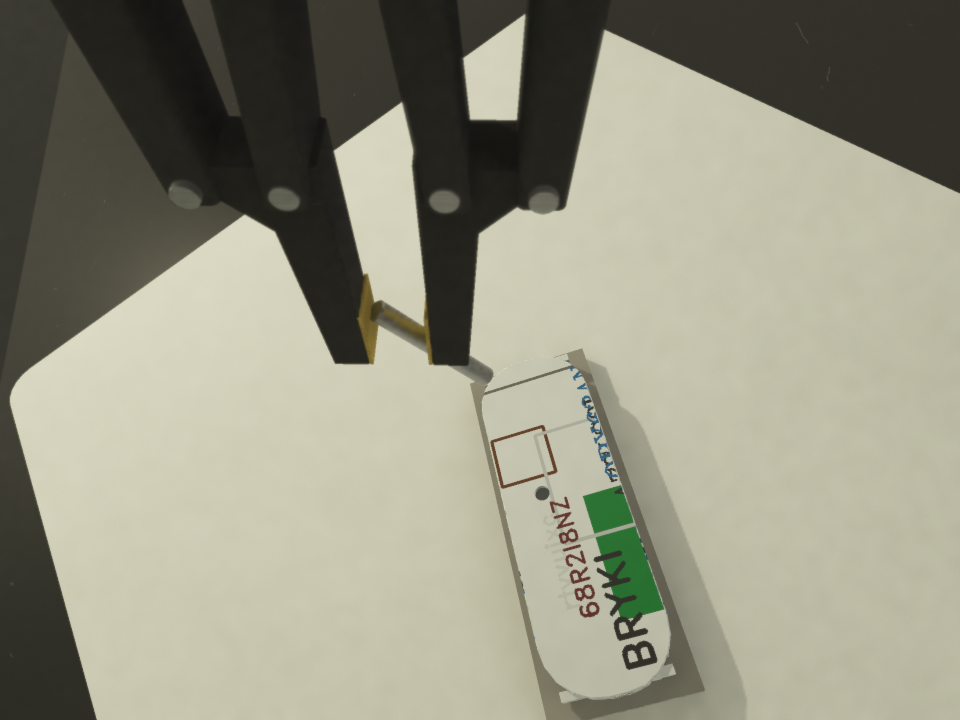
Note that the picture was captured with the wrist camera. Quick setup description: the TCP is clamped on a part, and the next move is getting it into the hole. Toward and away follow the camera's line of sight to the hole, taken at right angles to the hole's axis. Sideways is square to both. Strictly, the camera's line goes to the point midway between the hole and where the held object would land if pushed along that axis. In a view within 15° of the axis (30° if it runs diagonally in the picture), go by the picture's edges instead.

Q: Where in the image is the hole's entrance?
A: (542, 493)
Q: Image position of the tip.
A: (486, 377)
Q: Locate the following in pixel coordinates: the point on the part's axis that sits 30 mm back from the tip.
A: (405, 328)
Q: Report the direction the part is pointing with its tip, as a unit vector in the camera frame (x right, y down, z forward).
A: [0.62, 0.39, 0.68]
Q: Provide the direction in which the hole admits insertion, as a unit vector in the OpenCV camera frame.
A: [0.25, 0.50, 0.83]
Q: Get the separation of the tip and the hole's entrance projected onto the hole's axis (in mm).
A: 86.8 mm
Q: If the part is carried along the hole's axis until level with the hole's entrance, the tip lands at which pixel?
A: (542, 485)
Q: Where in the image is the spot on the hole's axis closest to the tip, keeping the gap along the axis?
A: (486, 387)
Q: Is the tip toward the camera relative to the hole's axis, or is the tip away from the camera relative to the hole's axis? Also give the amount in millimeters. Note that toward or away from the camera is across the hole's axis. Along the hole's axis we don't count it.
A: away, 2.7 mm
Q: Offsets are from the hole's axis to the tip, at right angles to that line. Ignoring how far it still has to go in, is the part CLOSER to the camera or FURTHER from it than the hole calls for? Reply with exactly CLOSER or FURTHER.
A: FURTHER
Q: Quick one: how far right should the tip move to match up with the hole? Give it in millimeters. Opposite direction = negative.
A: -1.4
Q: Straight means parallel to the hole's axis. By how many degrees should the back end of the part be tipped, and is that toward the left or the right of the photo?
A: 22°, toward the right.
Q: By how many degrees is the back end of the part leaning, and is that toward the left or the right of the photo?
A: 22°, toward the left.
